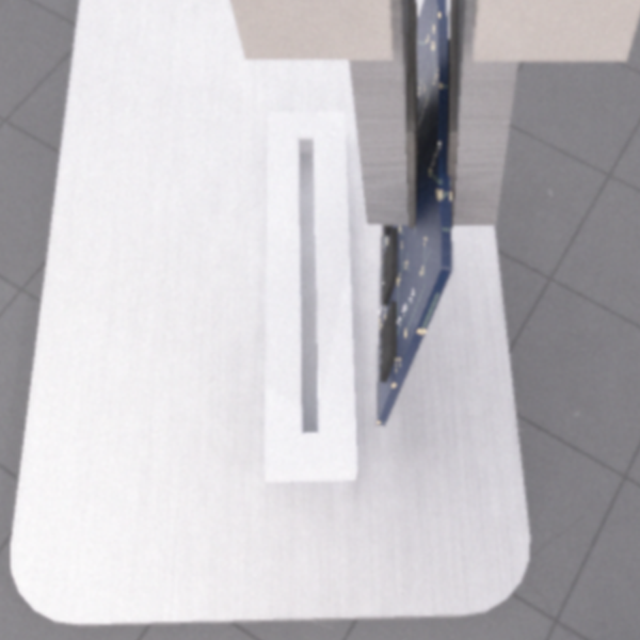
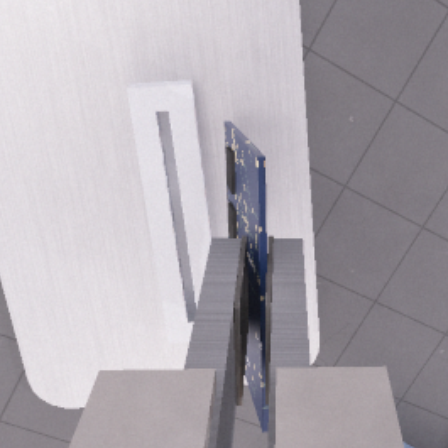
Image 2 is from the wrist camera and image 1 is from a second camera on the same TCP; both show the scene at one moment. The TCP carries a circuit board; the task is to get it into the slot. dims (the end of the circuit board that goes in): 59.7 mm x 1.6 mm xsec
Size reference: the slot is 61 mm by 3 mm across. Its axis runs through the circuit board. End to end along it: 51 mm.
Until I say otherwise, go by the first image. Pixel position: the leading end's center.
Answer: (383, 272)
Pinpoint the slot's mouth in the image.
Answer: (308, 273)
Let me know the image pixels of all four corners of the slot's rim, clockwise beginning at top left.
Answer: (299, 137), (314, 137), (319, 432), (301, 433)
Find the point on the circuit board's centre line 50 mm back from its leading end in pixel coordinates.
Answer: (443, 96)
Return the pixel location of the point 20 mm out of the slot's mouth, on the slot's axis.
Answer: (309, 220)
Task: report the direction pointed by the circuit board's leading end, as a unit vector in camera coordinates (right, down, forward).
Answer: [-0.14, 0.58, 0.80]
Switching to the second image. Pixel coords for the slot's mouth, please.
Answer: (178, 223)
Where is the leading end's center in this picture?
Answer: (231, 232)
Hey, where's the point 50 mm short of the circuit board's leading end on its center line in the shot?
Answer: (263, 302)
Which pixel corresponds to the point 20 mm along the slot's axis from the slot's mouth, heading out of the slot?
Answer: (175, 252)
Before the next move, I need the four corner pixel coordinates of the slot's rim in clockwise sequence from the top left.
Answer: (156, 111), (168, 111), (198, 321), (187, 322)
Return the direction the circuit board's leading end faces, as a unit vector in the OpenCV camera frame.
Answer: [-0.30, -0.30, 0.91]
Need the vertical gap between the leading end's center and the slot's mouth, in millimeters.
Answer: 4.7 mm
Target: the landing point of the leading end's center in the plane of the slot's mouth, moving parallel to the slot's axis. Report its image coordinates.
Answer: (230, 226)
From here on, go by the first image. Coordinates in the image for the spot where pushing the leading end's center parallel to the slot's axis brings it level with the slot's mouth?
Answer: (382, 283)
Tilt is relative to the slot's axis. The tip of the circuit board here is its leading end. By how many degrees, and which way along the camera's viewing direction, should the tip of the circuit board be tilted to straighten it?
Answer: 5° away from the camera
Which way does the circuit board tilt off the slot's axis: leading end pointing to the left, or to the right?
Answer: left
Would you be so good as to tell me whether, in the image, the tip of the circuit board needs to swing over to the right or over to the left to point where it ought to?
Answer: It needs to swing 6° over to the right.
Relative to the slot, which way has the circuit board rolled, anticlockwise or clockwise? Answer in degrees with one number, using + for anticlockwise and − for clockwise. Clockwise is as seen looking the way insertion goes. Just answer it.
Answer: -4
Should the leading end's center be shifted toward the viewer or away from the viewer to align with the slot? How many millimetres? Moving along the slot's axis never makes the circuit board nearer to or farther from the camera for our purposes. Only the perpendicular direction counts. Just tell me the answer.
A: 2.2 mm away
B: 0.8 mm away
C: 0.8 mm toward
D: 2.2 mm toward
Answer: B
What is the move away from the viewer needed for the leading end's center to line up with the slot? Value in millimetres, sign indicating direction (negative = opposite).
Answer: 0.8
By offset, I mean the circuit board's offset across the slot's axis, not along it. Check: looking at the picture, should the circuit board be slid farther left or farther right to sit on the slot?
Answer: Farther left
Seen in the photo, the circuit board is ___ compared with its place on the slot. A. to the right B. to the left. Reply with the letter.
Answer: A
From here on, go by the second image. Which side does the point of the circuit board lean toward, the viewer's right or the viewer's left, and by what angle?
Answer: The viewer's left, 6°
